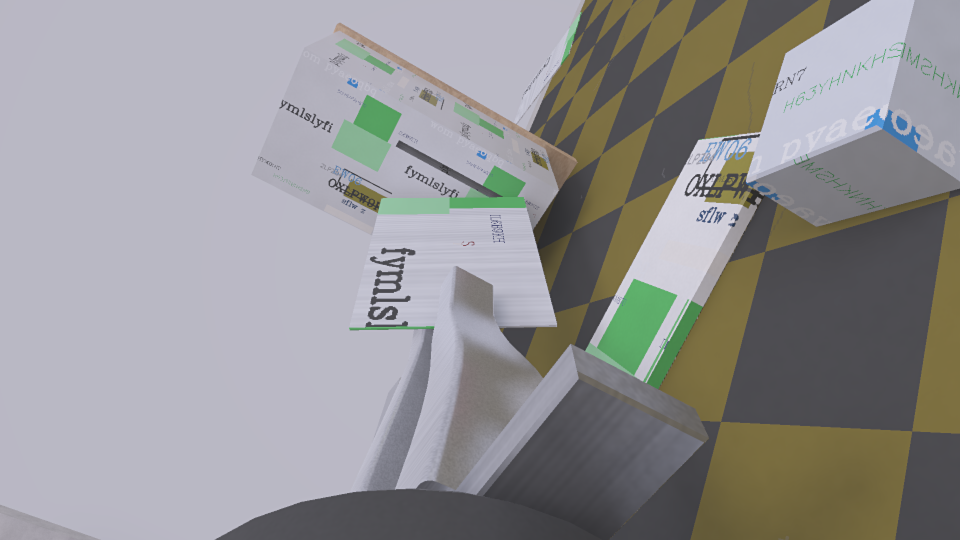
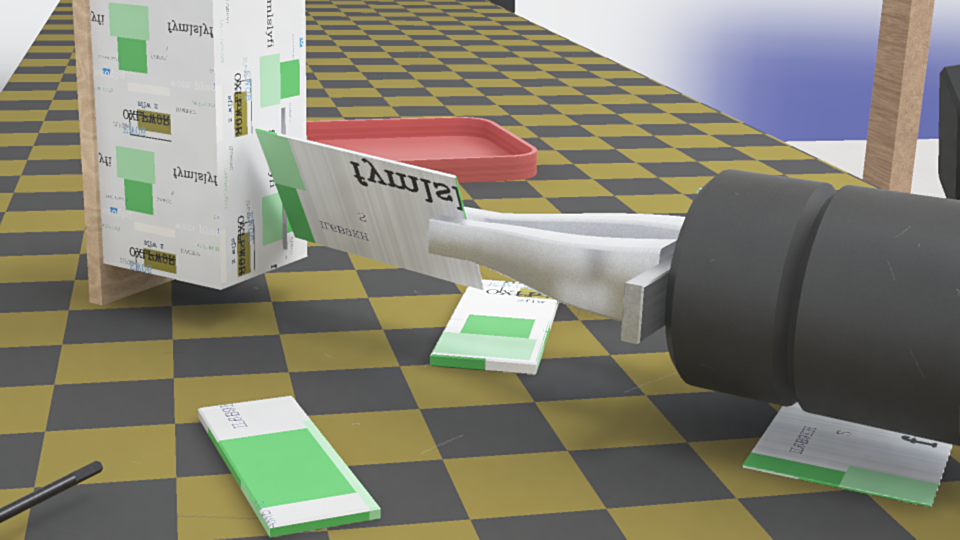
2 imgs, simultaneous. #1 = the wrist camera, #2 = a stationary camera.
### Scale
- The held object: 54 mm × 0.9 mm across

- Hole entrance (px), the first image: (463, 179)
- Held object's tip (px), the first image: (452, 198)
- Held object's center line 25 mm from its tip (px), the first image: (453, 226)
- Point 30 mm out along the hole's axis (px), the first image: (460, 207)
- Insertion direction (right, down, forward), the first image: [0.01, -0.45, 0.89]
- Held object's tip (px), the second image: (275, 184)
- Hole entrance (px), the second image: (284, 180)
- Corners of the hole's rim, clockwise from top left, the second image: (280, 108), (285, 106), (287, 249), (282, 251)
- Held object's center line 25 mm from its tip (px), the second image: (329, 198)
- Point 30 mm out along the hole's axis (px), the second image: (348, 191)
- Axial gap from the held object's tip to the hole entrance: 0.2 cm
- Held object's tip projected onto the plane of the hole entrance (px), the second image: (271, 183)
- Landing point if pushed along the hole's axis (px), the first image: (453, 196)
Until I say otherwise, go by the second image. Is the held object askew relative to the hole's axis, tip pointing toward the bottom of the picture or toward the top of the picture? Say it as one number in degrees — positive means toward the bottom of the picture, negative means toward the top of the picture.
-3.9
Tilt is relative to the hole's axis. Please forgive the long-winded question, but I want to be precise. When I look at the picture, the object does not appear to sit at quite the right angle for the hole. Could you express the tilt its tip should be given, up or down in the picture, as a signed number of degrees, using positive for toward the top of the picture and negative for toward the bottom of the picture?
-3.9°
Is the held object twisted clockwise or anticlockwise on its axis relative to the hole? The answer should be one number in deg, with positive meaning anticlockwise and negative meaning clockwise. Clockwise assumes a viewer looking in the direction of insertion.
+29.2
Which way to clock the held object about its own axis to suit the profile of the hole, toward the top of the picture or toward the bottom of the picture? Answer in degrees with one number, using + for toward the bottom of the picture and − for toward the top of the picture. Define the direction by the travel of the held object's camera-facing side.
-29.2
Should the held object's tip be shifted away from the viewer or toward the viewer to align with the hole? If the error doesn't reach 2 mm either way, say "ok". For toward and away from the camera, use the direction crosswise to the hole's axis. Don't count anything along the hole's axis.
Away
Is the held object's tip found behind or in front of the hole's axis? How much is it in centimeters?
0.8 cm in front
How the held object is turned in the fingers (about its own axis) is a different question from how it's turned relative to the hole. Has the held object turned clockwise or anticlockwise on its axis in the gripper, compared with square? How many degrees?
30.4° anticlockwise
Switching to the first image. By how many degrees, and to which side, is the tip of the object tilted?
2.9° to the left
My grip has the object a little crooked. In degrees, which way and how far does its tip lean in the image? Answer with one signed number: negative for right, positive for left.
2.9°
